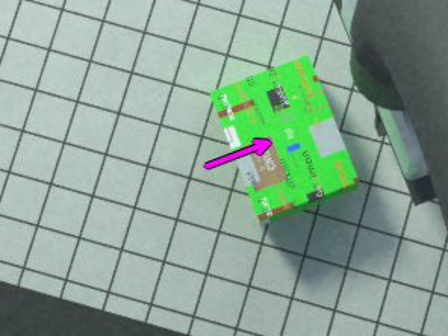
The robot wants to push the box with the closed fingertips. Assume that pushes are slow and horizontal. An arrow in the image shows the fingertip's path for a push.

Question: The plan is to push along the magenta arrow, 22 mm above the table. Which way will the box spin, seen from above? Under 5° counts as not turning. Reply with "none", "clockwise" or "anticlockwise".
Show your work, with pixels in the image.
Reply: The push goes from (207, 166) to (268, 142).
In the image, it goes mostly right.
The center of mass is at (284, 141).
The push's line passes through the center of mass.
Pushing right, through the center of mass, slides it with almost no turn.
Answer: none
